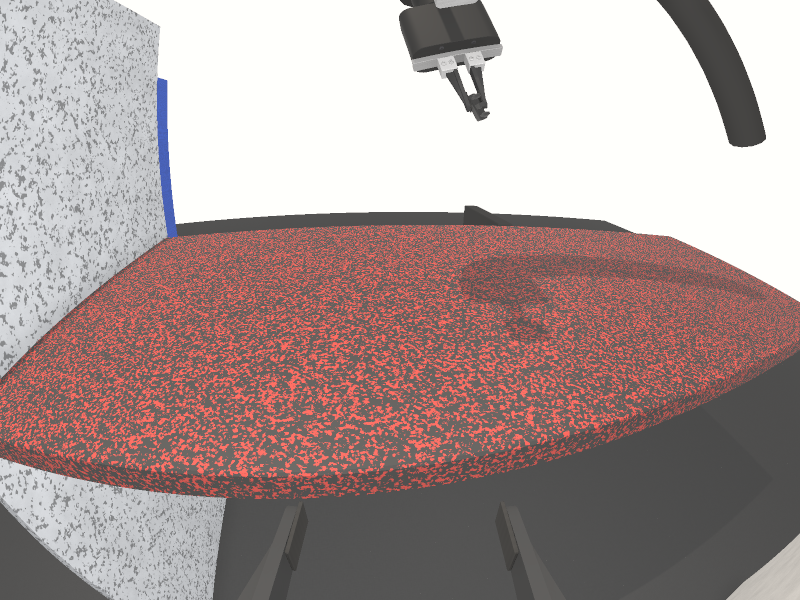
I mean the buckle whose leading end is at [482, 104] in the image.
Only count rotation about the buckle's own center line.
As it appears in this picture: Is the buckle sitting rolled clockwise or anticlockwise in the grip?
anticlockwise
